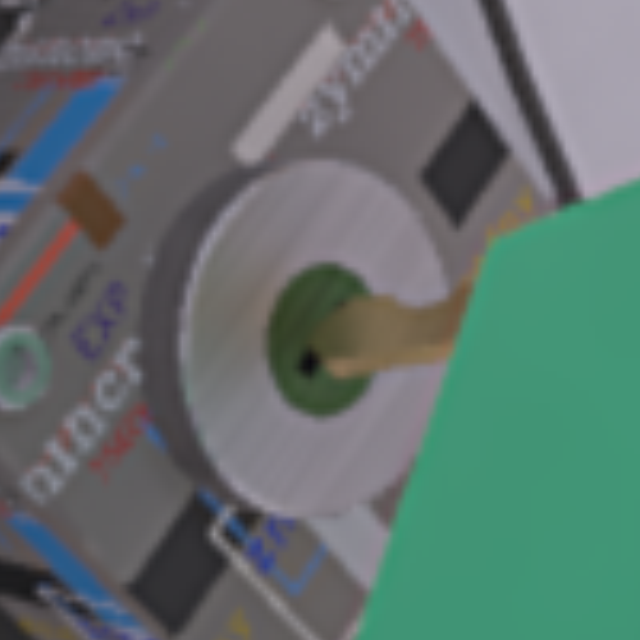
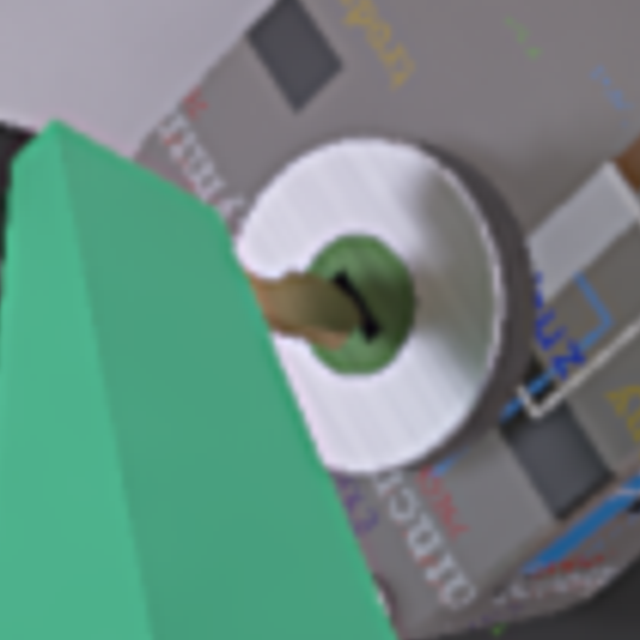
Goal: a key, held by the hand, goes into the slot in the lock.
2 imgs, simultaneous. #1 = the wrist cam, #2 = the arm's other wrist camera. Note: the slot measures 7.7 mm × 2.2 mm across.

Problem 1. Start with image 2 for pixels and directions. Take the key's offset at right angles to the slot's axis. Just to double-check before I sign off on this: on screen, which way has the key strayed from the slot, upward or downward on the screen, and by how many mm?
Downward, 1.1 mm
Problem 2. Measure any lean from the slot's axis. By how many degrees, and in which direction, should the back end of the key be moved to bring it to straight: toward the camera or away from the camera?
8°, toward the camera
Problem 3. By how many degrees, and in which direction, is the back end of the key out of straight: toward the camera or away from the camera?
8°, away from the camera
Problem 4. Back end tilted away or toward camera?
away
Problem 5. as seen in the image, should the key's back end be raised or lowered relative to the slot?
it should be lowered.
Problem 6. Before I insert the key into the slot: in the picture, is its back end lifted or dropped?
Lifted
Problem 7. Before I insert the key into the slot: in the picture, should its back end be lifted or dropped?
Dropped
